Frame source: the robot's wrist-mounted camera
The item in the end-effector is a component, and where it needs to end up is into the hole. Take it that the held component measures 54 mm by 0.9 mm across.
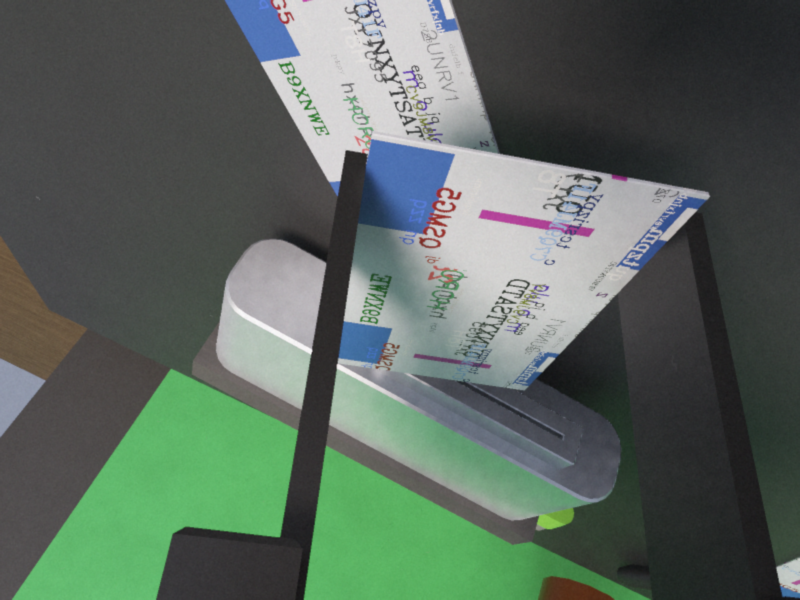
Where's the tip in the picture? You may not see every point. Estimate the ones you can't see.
(428, 375)

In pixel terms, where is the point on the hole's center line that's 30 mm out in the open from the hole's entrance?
(535, 363)

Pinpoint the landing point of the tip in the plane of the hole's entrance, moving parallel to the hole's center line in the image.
(411, 390)

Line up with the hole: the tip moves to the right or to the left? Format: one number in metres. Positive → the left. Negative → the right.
-0.0243

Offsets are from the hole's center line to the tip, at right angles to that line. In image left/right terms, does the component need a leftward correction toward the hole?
No

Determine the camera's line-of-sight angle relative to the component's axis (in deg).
25

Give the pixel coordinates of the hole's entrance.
(487, 395)

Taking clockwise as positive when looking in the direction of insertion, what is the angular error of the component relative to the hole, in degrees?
-18°

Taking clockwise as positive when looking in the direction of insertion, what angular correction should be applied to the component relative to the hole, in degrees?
18°

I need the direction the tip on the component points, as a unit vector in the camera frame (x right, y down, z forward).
[-0.16, 0.49, 0.86]

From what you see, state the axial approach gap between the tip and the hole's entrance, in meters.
0.0147

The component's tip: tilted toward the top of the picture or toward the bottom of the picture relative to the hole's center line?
Down

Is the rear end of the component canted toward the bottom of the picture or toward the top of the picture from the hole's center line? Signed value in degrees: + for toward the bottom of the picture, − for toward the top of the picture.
-4

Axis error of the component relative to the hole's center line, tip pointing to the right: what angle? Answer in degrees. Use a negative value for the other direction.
8

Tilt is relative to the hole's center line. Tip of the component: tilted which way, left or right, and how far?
8° to the right
